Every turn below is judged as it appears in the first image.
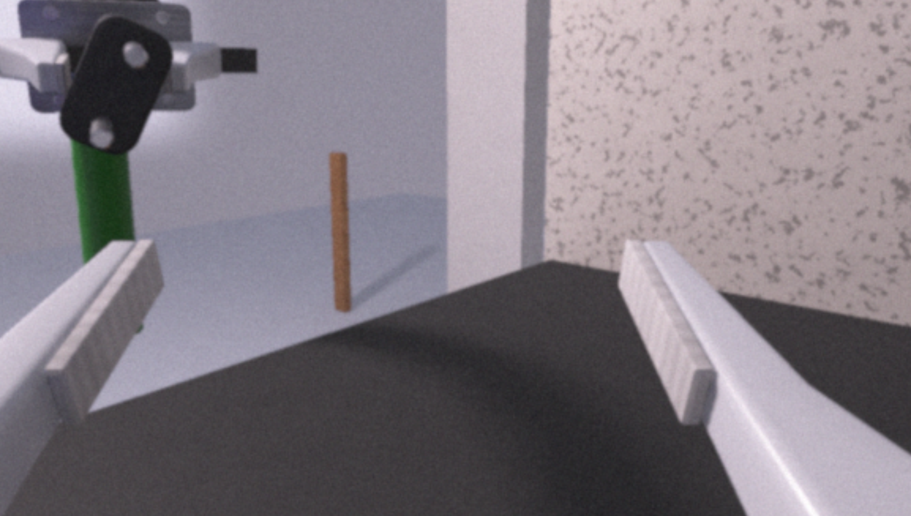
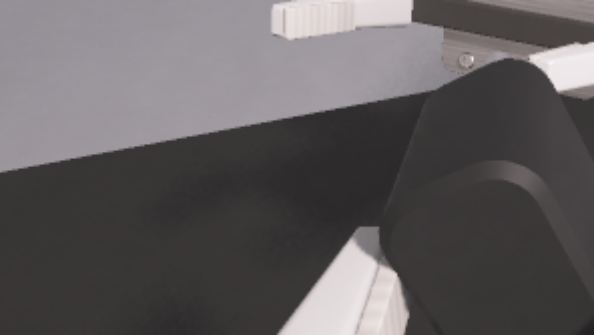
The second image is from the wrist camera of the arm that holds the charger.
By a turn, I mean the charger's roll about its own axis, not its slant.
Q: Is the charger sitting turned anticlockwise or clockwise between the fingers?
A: Clockwise
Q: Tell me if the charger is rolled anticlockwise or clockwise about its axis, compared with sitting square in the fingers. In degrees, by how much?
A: Clockwise, 26°
